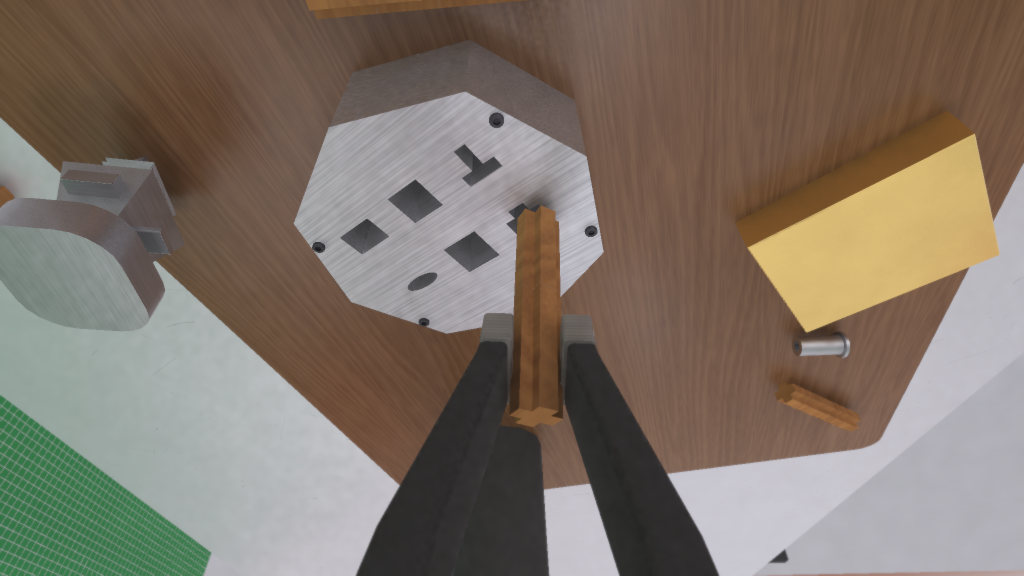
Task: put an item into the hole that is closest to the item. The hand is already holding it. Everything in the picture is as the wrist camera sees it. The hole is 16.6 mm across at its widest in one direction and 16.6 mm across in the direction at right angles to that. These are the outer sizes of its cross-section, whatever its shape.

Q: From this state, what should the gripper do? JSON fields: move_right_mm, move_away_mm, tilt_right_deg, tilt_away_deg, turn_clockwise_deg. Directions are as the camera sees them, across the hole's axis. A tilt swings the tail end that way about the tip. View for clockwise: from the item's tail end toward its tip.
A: {"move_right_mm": -4.6, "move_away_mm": 1.9, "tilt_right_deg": 4, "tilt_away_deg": -7, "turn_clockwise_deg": 26}

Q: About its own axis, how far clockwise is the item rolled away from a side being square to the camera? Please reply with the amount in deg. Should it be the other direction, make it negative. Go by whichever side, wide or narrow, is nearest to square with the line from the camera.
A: 29

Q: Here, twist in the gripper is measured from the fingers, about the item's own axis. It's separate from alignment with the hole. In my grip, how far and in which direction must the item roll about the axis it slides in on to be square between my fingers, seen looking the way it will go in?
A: 28° counterclockwise

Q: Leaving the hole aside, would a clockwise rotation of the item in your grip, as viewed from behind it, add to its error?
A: Yes
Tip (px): [538, 220]
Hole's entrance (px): [527, 219]
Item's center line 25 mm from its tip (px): [537, 268]
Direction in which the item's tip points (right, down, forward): [0.04, -0.81, 0.58]
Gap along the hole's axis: 3.1 mm
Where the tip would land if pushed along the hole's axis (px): [537, 215]
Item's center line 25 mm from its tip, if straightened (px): [541, 262]
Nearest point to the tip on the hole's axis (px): [527, 224]
